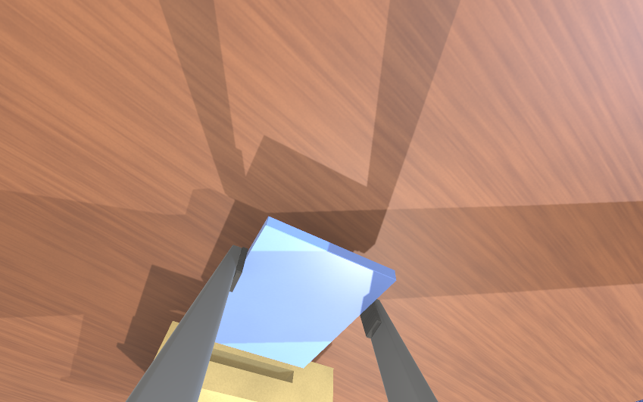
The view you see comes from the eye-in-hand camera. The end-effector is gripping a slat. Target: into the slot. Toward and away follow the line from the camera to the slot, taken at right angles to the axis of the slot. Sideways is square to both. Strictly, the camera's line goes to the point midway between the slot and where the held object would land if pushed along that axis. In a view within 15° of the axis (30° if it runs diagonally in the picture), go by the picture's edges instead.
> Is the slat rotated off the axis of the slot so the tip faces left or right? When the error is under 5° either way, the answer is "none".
none

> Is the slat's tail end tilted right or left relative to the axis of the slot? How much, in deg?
right, 2°

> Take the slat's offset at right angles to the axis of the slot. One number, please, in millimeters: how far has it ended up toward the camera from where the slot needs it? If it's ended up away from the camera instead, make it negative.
-2.3 mm

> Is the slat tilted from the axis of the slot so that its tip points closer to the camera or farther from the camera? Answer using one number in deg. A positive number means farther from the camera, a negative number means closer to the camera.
2

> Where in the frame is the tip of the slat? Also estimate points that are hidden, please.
(255,348)

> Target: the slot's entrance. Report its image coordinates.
(243,363)

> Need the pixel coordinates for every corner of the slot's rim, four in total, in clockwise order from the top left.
(191,342), (293,370), (292,383), (185,354)

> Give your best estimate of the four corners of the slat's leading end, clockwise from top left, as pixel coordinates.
(203,328), (304,358), (303,368), (199,337)

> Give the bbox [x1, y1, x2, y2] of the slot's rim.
[185, 342, 293, 383]

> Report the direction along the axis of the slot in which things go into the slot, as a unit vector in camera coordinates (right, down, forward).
[-0.49, 0.72, 0.49]

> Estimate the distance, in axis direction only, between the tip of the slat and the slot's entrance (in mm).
11.2 mm

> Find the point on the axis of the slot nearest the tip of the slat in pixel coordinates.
(251,352)

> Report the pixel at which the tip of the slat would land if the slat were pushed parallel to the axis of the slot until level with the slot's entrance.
(246,360)

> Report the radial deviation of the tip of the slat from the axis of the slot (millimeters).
2.4 mm

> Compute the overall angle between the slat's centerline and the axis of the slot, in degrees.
3°
